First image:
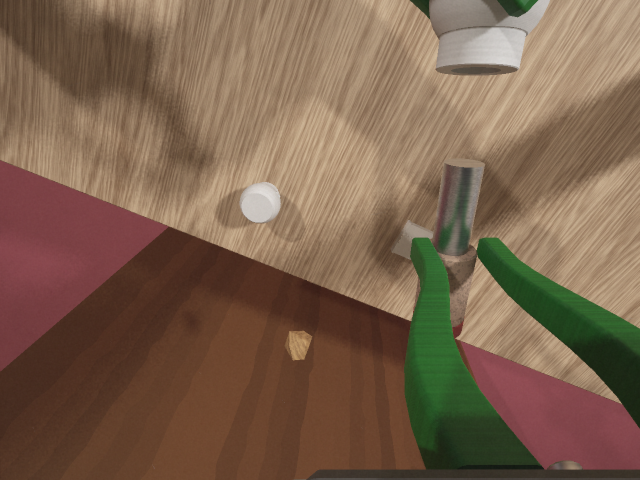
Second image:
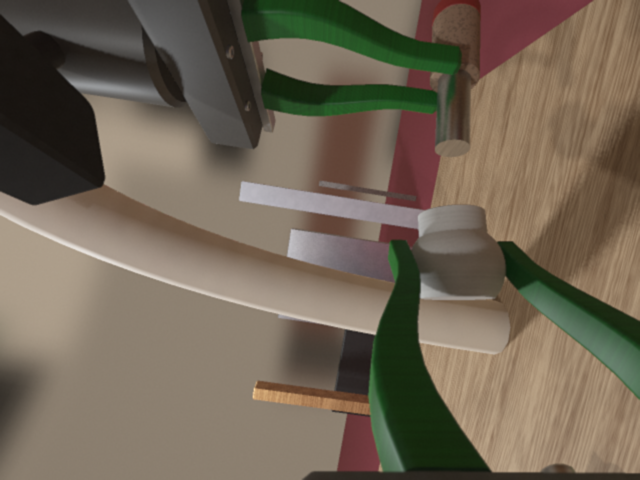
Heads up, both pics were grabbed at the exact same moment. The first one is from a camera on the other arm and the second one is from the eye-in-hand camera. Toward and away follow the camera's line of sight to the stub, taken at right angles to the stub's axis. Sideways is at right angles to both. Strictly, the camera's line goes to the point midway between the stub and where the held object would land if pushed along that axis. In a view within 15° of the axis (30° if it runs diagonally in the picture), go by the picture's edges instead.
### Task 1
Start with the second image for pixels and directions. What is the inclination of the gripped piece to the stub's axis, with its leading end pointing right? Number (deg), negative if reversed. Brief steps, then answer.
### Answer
Leading end at [450, 214]
30 mm back along its center line: [456, 290]
If it were straight, that would be at [448, 289]
The difference has a component of 8.1 px right
At about 2.84 px/mm, that's 8.1 / 2.84 = 2.9 mm
Its tail end leans asin(2.9 / 30) = 6° that way, so its leading end points left
=> -6
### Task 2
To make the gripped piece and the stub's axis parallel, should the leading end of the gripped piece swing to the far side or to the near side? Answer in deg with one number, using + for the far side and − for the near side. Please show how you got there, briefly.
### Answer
If it were straight, the gripped piece would be seen about 69° from end-on
It's seen about 74° from end-on
Its tail end leans 74 - 69 = 5° to the far side, so its leading end points to the near side
=> 5
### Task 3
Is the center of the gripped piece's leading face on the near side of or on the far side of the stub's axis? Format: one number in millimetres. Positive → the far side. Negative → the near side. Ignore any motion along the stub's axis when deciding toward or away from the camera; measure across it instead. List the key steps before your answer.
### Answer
The second image: leading end at [450, 214], stub at [452, 148]
The first image: leading end at [475, 70], stub at [464, 162]
Let g be the gap along the axis, d the offset away from the second image's camera, and s the offset to the right in the second image
s ≈ 0.1 mm
In the second image it looks 25.2 mm out along the axis: 0.86 g + 0.51 d = 25.2
In the first image it looks -1.3 mm across the axis (right is positive): 0.75 d - 0.66 s = -1.3
Solving: g = 30.3 mm, d = -1.6 mm
=> -1.6
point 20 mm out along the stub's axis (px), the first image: [474, 104]
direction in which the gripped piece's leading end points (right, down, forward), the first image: [-0.04, 0.95, 0.32]
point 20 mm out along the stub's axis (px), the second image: [450, 192]
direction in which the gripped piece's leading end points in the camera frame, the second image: [0.01, -0.97, 0.23]
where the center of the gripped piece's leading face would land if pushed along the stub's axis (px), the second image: [452, 146]
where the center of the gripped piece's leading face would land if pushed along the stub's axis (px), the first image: [460, 163]
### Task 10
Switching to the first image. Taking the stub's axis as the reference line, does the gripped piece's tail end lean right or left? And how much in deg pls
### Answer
0 deg
